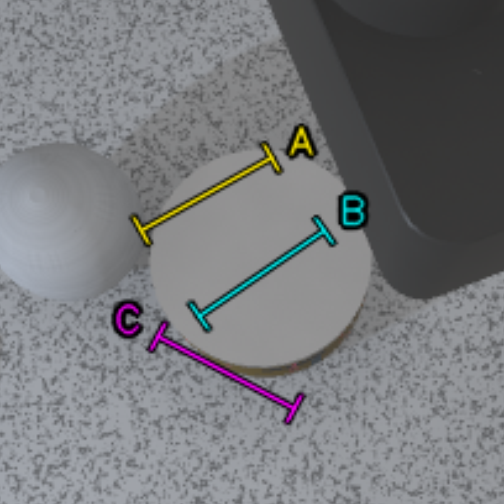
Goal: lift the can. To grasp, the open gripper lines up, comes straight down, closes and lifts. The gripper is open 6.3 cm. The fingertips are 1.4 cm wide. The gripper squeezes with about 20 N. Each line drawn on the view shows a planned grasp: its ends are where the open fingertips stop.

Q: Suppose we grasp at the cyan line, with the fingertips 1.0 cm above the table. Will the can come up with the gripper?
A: No.
